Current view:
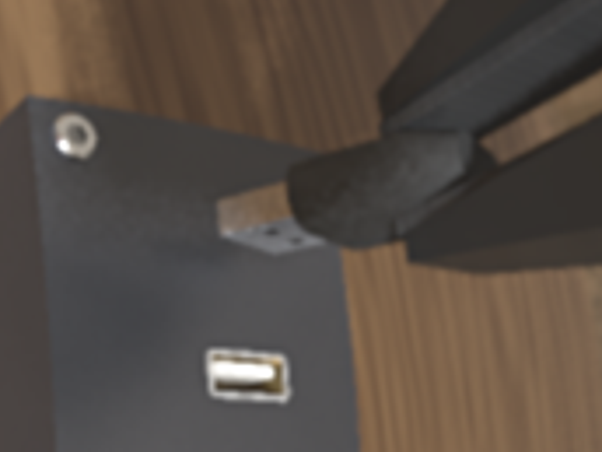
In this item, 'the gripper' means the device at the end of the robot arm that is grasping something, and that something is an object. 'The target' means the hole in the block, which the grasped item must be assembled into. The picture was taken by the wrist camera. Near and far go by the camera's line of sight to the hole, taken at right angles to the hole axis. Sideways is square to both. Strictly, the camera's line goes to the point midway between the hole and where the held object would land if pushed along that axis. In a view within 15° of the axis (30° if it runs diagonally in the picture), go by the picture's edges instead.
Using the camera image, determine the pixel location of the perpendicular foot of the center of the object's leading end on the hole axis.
[278, 367]

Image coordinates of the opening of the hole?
[249, 375]

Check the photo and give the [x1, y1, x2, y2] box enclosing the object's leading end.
[215, 201, 274, 254]

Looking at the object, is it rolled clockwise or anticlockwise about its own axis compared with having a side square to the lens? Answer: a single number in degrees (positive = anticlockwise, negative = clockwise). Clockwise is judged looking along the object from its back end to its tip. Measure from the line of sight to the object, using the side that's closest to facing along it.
-20

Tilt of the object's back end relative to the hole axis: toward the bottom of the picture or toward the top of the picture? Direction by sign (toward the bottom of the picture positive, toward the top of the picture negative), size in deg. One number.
+7

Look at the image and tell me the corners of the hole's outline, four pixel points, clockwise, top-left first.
[210, 353], [282, 360], [285, 396], [213, 391]

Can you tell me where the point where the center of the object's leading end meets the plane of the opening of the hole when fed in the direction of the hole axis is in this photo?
[218, 241]

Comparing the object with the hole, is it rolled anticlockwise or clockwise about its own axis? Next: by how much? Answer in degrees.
Clockwise, 1°

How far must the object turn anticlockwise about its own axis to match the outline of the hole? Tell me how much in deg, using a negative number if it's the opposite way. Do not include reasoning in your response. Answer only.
+1

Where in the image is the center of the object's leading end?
[246, 228]

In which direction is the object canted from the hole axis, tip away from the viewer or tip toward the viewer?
Toward

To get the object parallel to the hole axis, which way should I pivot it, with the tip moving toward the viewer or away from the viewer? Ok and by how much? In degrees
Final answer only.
Away, 13°

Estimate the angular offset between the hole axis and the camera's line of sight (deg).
40°

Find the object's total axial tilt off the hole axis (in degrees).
15°

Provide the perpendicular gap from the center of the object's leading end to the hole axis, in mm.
18 mm
